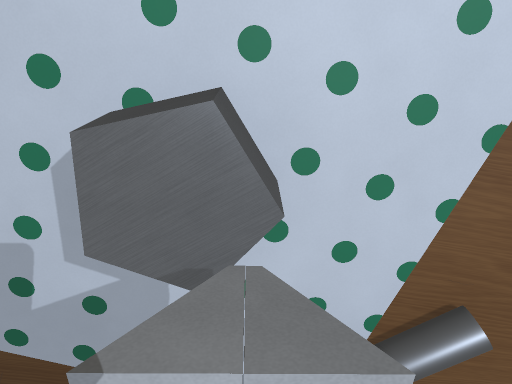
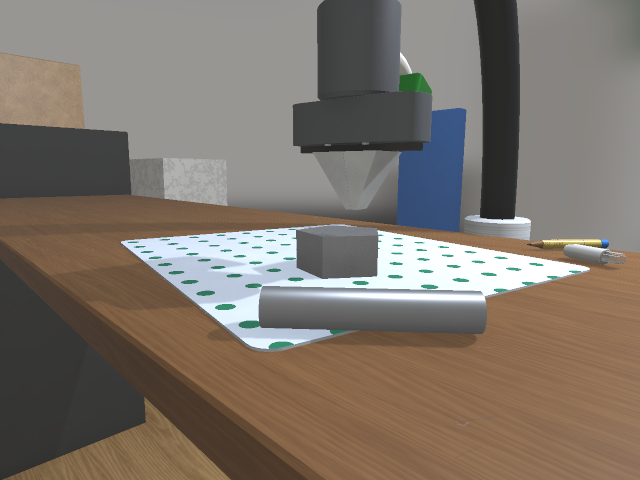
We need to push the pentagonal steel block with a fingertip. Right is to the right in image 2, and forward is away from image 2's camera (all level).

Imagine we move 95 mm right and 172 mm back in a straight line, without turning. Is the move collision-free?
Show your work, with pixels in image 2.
Path of the gripper's tip: (356, 209) to (635, 249)
Height above the table: 55 mm to 55 mm
Nothing is in the way.
Answer: Yes
